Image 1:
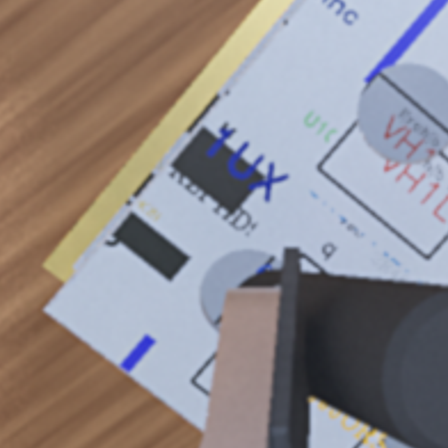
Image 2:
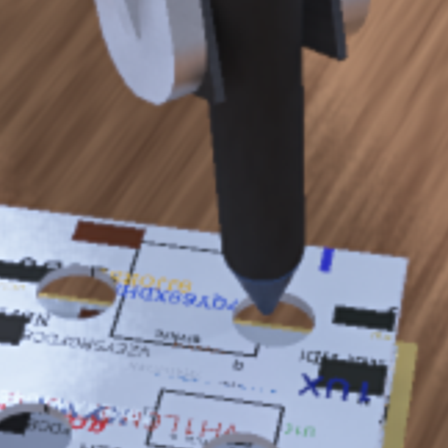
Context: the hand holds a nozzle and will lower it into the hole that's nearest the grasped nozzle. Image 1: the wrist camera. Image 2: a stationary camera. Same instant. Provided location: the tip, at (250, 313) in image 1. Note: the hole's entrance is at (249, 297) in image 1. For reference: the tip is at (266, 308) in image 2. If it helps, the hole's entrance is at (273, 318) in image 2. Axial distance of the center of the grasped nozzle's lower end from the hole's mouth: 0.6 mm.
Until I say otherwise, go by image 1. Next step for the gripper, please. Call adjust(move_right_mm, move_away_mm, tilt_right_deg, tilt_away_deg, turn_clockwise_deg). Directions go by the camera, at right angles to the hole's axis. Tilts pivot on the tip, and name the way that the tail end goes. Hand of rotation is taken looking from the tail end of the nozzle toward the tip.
adjust(-0.6, -1.9, -9, 19, 0)

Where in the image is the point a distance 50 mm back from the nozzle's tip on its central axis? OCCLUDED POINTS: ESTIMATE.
(328, 336)

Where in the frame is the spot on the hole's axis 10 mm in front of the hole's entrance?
(242, 322)

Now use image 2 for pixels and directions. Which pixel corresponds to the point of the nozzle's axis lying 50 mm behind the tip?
(257, 133)

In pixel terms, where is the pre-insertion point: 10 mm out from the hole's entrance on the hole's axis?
(276, 269)

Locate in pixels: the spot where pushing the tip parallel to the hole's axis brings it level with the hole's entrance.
(266, 311)

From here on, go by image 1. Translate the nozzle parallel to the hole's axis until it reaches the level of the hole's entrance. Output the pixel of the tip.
(250, 312)

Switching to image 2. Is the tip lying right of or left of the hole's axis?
Left

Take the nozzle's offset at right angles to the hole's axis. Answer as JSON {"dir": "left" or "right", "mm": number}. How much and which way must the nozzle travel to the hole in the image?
{"dir": "right", "mm": 1.2}
